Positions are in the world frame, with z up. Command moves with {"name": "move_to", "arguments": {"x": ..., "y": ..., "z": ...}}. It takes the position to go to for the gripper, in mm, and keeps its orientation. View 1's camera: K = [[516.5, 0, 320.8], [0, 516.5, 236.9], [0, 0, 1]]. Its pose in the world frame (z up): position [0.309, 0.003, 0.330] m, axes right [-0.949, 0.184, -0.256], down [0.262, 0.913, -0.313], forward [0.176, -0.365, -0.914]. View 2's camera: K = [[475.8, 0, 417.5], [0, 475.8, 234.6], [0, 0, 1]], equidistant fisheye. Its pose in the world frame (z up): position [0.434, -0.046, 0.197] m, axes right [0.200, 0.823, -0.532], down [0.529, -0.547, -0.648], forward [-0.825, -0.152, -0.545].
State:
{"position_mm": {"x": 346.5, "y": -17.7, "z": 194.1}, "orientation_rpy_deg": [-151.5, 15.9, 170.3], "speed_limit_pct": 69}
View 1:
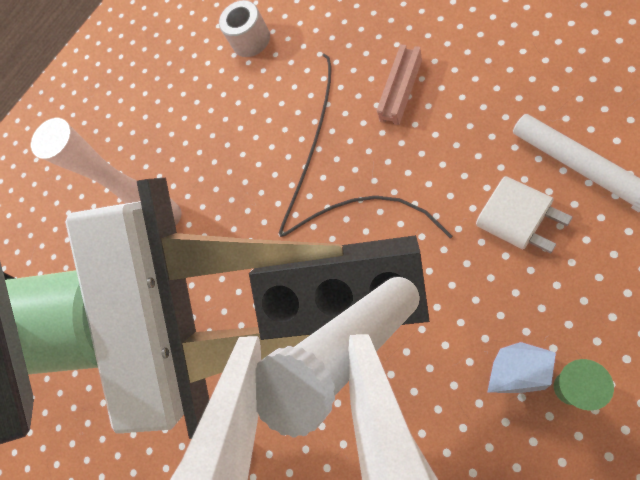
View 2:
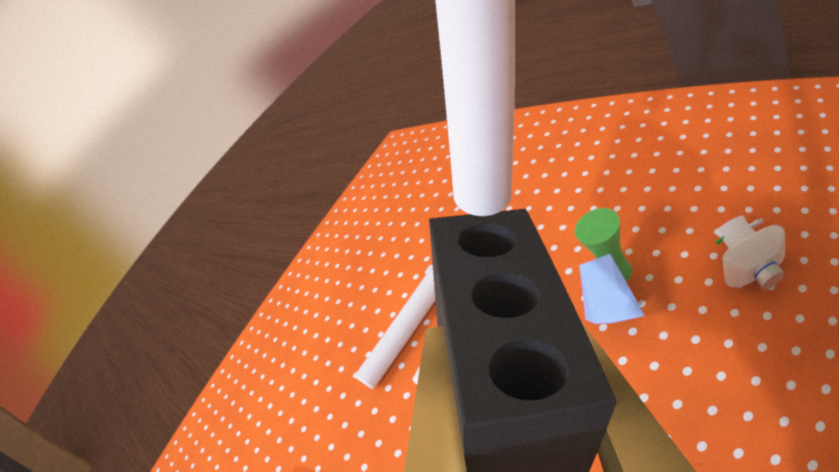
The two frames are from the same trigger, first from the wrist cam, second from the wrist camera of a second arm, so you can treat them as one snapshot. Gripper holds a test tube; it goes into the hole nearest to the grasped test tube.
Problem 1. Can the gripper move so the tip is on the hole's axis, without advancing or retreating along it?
{"name": "move_to", "arguments": {"x": 351.2, "y": -18.0, "z": 194.3}}
